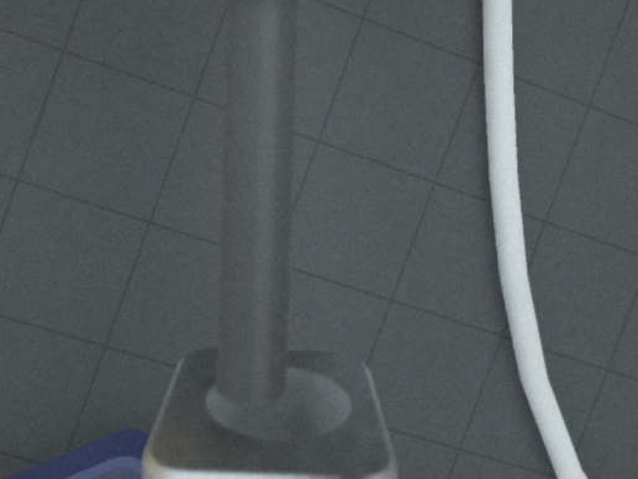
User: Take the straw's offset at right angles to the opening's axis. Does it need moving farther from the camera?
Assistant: Yes.
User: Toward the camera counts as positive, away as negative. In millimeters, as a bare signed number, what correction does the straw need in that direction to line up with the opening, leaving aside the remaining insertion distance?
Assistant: -2
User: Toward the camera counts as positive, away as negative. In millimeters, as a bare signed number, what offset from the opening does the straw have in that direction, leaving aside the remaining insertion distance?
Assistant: 2
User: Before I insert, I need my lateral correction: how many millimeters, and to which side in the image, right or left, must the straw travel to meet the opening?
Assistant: 3 mm, right
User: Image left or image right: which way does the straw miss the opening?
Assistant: Image left
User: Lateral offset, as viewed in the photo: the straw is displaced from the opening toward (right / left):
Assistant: Left
